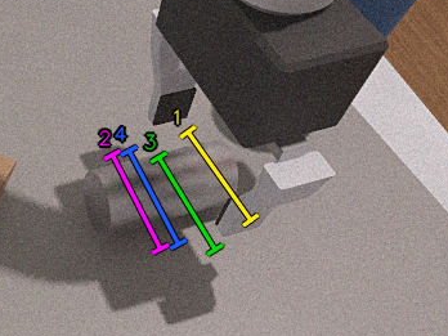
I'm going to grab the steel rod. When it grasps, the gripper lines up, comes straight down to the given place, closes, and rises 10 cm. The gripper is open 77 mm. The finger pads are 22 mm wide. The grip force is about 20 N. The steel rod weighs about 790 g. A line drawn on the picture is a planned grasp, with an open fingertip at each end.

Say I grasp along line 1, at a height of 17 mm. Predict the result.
It swings in the fingers, since they grip too far from its center of mass.
